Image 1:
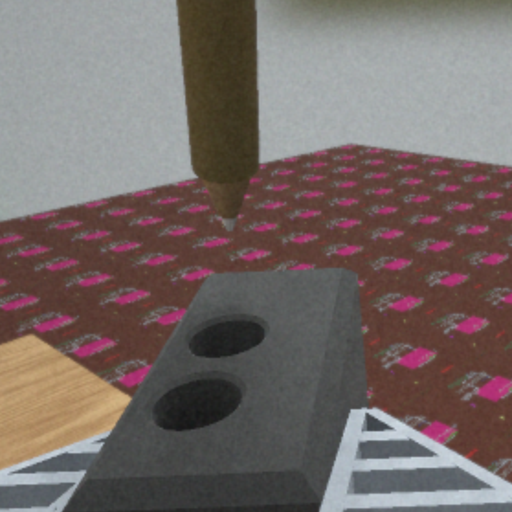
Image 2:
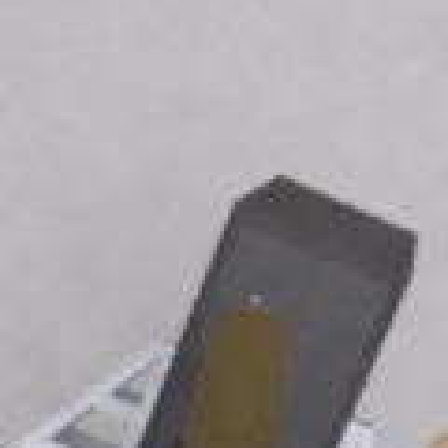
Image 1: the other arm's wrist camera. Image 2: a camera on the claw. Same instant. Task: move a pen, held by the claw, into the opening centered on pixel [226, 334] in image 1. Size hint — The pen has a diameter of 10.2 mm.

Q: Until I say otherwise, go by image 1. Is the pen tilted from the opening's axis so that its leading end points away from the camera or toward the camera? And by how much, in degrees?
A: away, 17°

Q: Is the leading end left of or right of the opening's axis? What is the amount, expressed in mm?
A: right, 2.9 mm

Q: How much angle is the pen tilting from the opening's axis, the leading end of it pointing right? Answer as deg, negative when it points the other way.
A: -4

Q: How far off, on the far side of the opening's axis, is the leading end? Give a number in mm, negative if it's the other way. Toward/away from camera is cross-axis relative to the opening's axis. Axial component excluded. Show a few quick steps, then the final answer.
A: Image 1: leading end at (229, 229), opening at (226, 334)
Image 2: leading end at (253, 300), opening at (236, 382)
Let g be the gap along the axis, d the offset away from image 1's camera, and s the offset to the right in image 1
s ≈ 2.9 mm
In image 1 it looks 16.8 mm out along the axis: 0.88 g + 0.48 d - 0.01 s = 16.8
In image 2 it looks -10.8 mm out along the axis: 0.25 g - 0.85 d - 0.47 s = -10.8
Solving: g = 11.3 mm, d = 14.4 mm
So: 14.4

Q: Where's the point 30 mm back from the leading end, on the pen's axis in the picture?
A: (220, 59)

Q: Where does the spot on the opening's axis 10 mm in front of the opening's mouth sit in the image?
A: (217, 274)

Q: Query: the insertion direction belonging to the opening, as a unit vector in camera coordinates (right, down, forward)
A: [0.05, 0.93, 0.36]

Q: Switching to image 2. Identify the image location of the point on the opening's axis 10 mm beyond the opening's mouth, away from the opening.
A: (226, 397)

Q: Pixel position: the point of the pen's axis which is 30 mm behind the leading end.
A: (233, 411)

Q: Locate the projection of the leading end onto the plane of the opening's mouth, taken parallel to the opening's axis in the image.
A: (263, 288)

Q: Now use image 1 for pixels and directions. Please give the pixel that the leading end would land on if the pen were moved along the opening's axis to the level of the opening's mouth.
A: (239, 290)

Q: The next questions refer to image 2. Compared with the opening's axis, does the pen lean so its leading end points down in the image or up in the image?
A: up

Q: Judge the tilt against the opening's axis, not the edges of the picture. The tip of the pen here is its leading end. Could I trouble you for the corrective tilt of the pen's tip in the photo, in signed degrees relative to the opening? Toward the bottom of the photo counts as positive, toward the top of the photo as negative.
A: +18°
